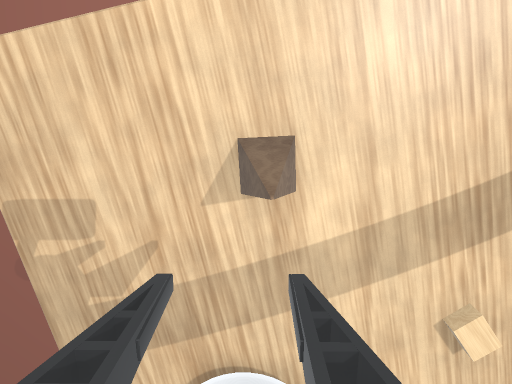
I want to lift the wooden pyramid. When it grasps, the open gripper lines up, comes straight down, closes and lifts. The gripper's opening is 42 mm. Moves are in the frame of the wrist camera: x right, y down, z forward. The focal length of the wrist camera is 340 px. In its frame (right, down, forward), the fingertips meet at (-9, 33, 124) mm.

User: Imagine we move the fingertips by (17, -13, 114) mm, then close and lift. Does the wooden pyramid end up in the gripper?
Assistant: No

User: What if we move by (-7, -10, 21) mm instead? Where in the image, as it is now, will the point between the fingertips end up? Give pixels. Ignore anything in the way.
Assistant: (217, 246)

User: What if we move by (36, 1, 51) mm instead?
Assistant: (308, 258)
